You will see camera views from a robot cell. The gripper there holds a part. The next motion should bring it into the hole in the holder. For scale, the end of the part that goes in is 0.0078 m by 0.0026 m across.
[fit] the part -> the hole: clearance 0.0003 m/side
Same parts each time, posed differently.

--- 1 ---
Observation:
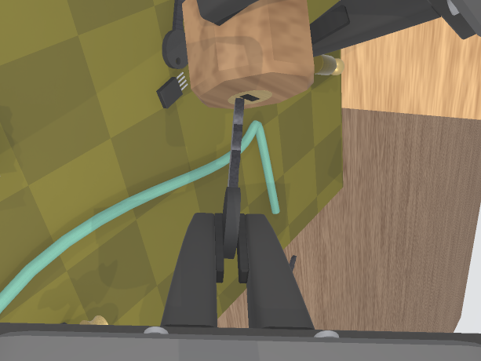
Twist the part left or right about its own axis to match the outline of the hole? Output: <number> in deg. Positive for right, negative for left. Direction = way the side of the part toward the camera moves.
-37
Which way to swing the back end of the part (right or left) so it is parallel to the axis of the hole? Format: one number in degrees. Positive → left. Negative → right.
-10
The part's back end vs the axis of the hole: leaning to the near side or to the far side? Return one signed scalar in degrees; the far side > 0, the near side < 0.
-6
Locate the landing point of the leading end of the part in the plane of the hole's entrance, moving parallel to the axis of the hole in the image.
(238, 92)

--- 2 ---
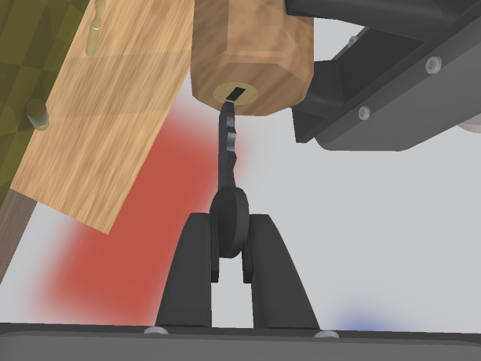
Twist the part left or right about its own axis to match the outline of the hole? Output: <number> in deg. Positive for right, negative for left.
-1
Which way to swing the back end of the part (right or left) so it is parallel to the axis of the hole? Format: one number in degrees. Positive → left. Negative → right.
2
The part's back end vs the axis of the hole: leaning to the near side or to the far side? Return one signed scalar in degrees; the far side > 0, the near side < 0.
1
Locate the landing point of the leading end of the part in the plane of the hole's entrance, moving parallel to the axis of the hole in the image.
(228, 94)

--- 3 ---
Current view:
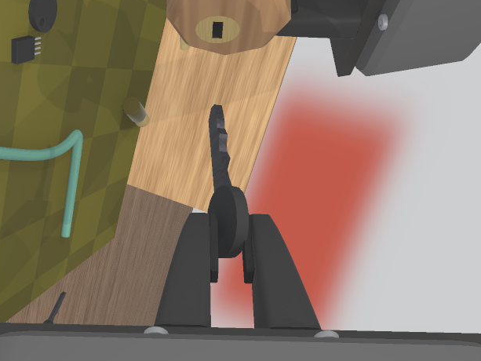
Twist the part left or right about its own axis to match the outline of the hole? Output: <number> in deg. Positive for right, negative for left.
-21
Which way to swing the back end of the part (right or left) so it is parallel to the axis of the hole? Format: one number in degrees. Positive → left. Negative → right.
5
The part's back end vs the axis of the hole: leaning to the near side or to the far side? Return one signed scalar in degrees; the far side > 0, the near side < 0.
-3
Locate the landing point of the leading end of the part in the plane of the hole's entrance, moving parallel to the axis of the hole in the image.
(217, 35)

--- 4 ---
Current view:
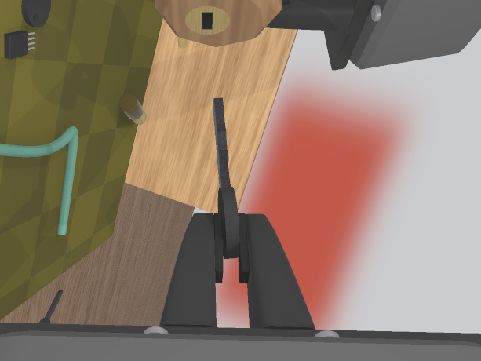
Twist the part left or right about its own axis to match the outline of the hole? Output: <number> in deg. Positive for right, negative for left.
-2
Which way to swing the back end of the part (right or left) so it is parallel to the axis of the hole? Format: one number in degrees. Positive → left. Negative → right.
5
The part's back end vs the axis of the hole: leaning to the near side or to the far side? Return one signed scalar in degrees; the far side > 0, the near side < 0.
5
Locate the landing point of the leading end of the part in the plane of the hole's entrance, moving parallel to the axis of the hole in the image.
(218, 20)

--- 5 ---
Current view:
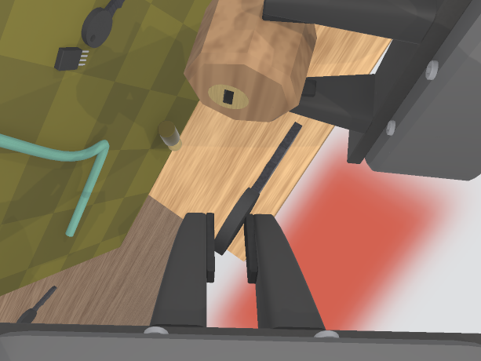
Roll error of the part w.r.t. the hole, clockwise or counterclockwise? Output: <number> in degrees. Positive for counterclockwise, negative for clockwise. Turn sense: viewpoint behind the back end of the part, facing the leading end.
0
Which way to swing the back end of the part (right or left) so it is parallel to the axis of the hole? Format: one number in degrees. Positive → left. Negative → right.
-16
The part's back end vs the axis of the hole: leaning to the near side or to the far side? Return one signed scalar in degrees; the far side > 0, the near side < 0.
-3
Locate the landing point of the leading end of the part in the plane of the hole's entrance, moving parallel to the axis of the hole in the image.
(302, 107)

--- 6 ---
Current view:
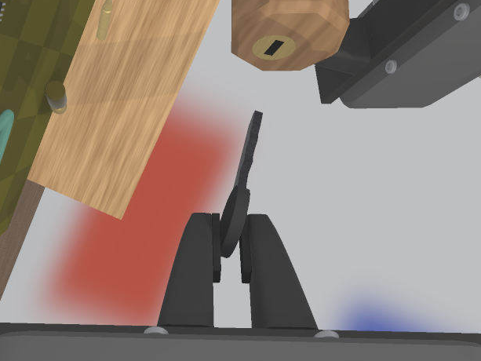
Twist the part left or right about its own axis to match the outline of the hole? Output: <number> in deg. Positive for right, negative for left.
10
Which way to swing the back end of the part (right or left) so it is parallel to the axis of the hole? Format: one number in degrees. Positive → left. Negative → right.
-12
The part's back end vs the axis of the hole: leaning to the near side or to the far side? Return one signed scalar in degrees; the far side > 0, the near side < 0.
-9
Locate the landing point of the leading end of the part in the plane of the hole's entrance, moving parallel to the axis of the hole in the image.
(257, 46)

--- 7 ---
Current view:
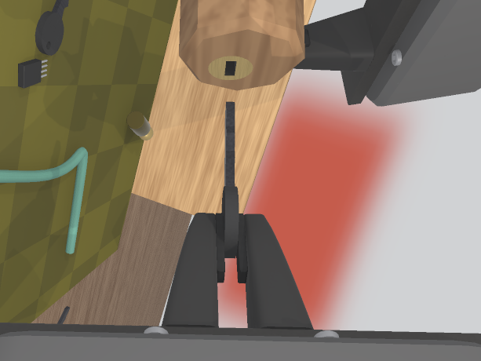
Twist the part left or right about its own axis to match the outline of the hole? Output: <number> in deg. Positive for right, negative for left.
0
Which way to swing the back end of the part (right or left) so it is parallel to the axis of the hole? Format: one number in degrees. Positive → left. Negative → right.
0
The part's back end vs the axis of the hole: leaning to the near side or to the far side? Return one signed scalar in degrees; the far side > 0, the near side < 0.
0
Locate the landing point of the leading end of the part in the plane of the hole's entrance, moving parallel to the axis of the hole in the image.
(230, 68)

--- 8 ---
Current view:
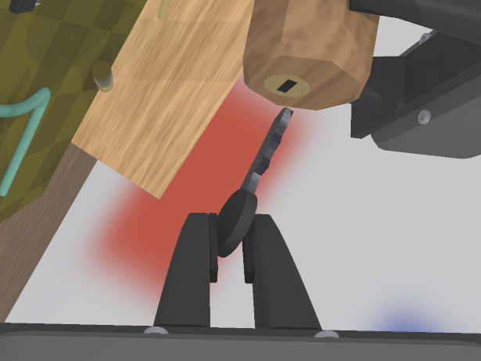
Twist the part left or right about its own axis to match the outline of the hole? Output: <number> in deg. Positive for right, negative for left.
-2
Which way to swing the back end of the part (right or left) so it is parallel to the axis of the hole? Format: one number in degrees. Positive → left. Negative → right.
-15
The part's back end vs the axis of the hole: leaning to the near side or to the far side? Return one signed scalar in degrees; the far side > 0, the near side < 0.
3
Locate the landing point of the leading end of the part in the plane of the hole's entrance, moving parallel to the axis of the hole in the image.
(293, 83)
